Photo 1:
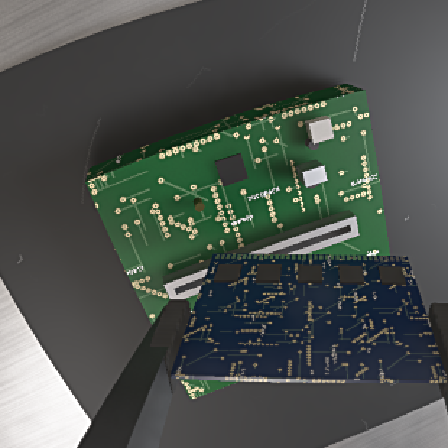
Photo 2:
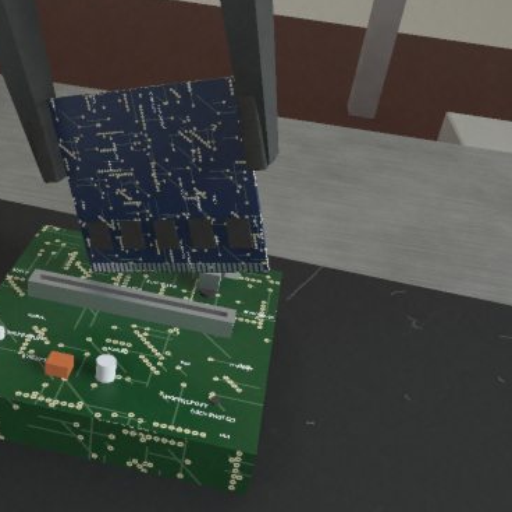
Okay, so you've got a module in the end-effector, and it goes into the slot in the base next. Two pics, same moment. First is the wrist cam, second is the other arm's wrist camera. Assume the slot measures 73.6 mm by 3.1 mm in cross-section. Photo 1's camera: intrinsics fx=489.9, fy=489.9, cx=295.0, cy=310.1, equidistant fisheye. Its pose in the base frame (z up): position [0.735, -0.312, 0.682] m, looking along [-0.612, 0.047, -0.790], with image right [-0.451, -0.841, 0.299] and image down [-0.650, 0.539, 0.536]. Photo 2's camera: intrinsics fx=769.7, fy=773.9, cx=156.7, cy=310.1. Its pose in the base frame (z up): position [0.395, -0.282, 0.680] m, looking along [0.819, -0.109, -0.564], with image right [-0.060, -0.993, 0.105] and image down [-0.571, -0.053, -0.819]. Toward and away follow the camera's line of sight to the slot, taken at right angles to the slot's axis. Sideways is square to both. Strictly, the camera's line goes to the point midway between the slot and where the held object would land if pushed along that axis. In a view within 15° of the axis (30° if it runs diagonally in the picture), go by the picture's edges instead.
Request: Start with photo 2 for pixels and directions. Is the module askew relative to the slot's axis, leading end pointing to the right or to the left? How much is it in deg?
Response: Right, 18°
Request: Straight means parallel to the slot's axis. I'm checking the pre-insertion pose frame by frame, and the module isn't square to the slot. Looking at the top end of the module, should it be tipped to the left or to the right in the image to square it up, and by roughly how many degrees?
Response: To the right, about 18°
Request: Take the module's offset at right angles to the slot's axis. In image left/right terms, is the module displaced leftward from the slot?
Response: No
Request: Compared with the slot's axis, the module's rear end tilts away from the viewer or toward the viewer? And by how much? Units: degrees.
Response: Away, 7°
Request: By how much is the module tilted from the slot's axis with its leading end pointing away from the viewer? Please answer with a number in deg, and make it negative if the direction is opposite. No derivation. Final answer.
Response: -7
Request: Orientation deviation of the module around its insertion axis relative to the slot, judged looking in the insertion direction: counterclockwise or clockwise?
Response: clockwise
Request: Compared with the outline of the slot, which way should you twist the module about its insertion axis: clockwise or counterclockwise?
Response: Twist it counterclockwise.
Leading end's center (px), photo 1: [310, 256]
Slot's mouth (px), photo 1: [264, 258]
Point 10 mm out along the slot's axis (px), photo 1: [270, 270]
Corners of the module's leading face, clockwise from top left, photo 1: [217, 253], [403, 256], [403, 259], [217, 257]
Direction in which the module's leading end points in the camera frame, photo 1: [0.03, -0.56, 0.83]
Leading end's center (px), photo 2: [176, 272]
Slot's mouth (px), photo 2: [131, 295]
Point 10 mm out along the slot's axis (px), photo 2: [134, 272]
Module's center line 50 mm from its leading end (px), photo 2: [148, 139]
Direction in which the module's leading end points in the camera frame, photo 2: [0.20, 0.88, 0.44]
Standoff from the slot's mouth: 12.8 mm
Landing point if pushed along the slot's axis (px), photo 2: [172, 300]
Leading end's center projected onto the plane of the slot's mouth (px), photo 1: [299, 241]
